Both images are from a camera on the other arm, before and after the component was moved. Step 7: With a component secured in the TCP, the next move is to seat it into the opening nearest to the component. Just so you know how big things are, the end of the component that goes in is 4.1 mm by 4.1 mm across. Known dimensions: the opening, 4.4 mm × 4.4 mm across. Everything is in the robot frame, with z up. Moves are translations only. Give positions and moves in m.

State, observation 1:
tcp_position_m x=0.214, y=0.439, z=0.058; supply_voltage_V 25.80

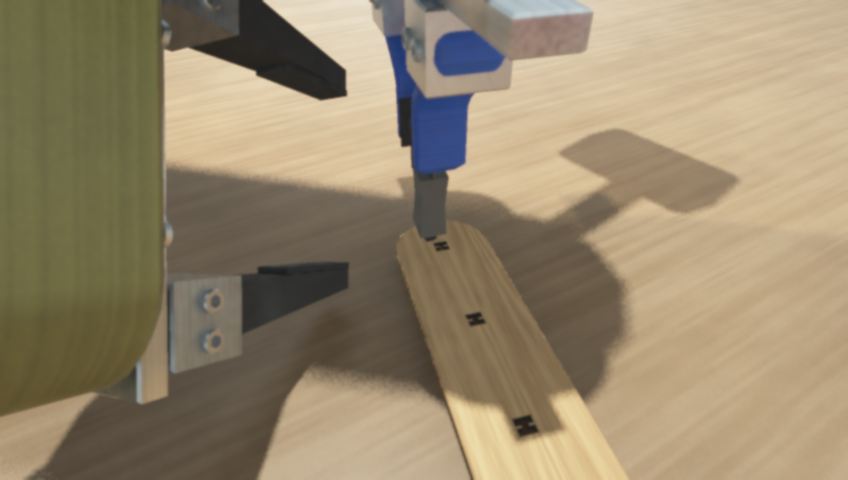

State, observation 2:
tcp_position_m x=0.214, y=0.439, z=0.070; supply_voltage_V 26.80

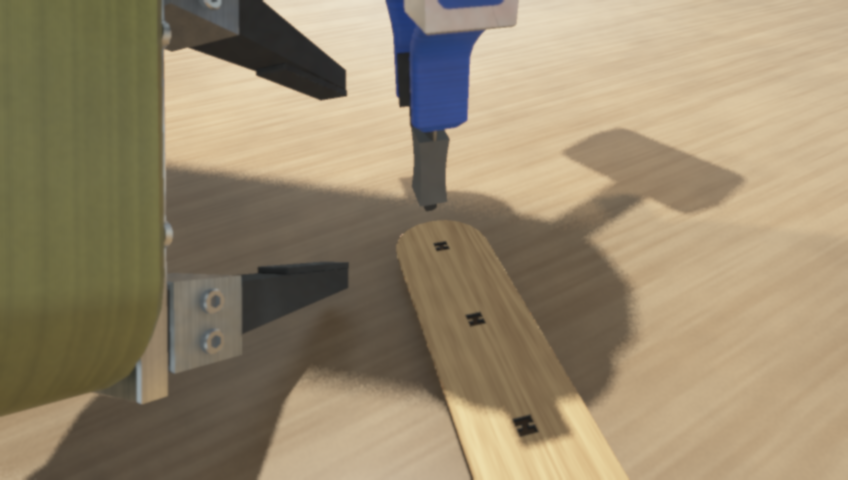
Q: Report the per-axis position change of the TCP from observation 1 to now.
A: x=0.000, y=0.000, z=0.012

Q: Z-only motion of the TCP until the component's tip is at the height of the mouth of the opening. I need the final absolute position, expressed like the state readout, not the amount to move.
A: x=0.214, y=0.439, z=0.055
